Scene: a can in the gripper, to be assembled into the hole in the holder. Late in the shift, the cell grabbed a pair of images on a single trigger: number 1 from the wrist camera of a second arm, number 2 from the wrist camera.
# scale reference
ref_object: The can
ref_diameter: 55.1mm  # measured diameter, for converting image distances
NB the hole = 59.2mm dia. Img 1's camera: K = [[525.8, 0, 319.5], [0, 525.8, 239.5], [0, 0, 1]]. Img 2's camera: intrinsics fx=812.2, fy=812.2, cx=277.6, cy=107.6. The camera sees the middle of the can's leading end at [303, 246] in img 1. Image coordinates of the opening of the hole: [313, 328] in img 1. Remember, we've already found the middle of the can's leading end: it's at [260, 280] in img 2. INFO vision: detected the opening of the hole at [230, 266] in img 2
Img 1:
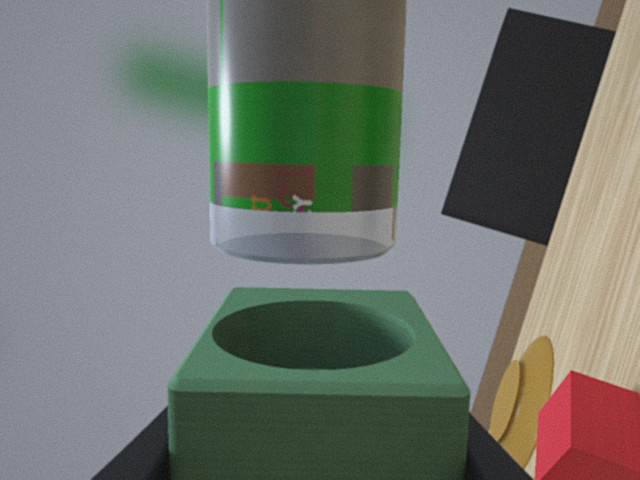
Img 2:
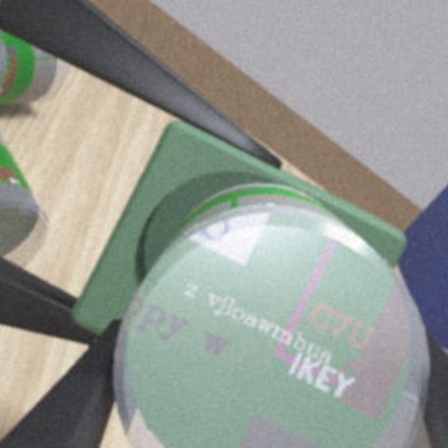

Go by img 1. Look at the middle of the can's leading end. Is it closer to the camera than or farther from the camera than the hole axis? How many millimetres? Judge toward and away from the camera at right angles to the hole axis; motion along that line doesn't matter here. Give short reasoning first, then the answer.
Leading end at [303, 246], hole at [313, 328]
Gap along the axis ≈ 23.3 mm
Pushed straight in, it lands at [302, 319]
Its miss has a component of 8.8 px farther from the camera
Scale that way ≈ 1.09 px/mm
Offset = 8.8 / 1.09 = 8.1 mm
Final answer: farther, 8.1 mm
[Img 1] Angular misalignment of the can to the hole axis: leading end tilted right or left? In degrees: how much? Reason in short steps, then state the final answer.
Leading end at [303, 246]
50 mm back along its center line: [306, 74]
If it were straight, that would be at [306, 74]
The difference has a component of 0.0 px left
At about 3.49 px/mm, that's 0.0 / 3.49 = 0.0 mm
Its back end leans asin(0.0 / 50) = 0° that way
Final answer: 0 degrees
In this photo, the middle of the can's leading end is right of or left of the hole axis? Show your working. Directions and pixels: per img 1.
Leading end at [303, 246], hole at [313, 328]
Gap along the axis ≈ 23.3 mm
Pushed straight in, it lands at [302, 319]
Its miss has a component of 11.4 px left
Scale that way ≈ 3.3 px/mm
Offset = 11.4 / 3.3 = 3.5 mm
Final answer: left
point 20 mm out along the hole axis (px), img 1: [315, 262]
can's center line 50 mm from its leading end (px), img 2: [265, 321]
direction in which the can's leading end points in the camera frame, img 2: [-0.05, 0.03, 1.00]
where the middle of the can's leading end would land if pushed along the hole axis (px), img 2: [258, 267]
